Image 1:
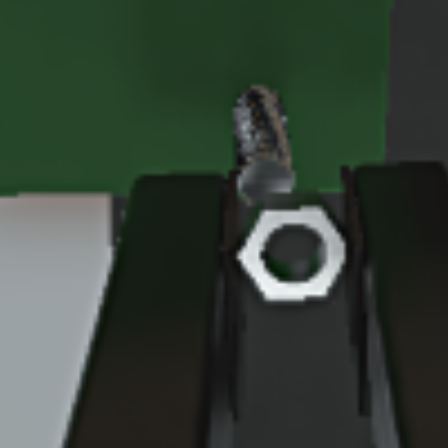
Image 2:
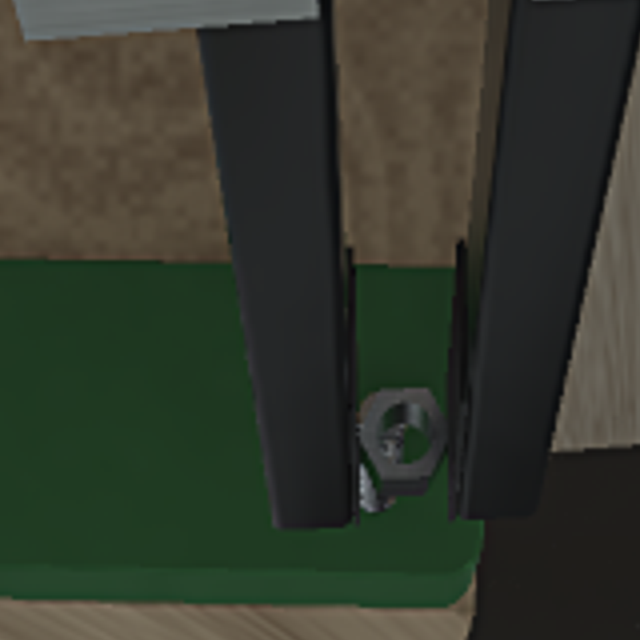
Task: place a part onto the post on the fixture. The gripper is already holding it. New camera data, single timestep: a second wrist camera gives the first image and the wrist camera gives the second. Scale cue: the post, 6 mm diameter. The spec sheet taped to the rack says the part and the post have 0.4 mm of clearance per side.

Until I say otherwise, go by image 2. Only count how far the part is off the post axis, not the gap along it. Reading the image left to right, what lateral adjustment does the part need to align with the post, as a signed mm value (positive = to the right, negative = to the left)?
-2.9 mm
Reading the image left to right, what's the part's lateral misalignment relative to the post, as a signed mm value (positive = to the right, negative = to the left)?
+2.9 mm
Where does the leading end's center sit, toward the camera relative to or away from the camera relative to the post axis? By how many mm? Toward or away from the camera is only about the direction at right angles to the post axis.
toward, 4.8 mm
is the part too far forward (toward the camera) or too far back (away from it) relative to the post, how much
too far forward, 4.8 mm
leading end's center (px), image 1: (291, 233)
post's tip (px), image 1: (265, 182)
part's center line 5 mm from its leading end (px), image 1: (294, 253)
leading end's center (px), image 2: (402, 454)
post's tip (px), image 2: (382, 416)
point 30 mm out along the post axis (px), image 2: (393, 272)
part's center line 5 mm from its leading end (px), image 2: (404, 433)
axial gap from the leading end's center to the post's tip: 1.8 mm
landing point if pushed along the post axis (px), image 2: (401, 460)
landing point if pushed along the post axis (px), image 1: (290, 226)
